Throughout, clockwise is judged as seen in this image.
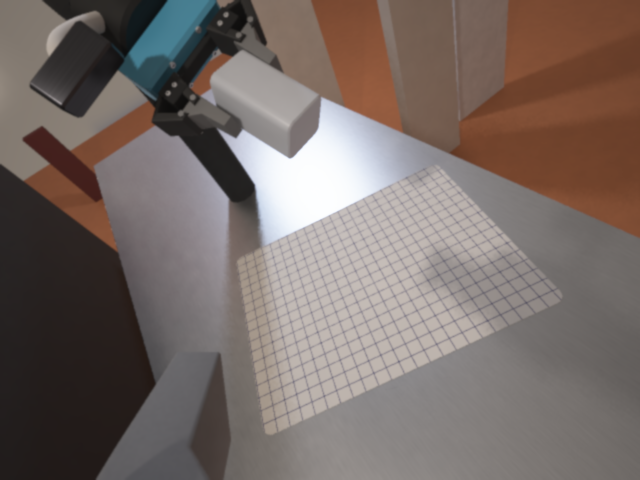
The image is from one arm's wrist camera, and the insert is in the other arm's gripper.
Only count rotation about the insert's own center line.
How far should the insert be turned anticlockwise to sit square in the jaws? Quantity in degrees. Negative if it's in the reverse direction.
19.4

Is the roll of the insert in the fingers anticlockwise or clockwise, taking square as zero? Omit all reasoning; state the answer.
Clockwise
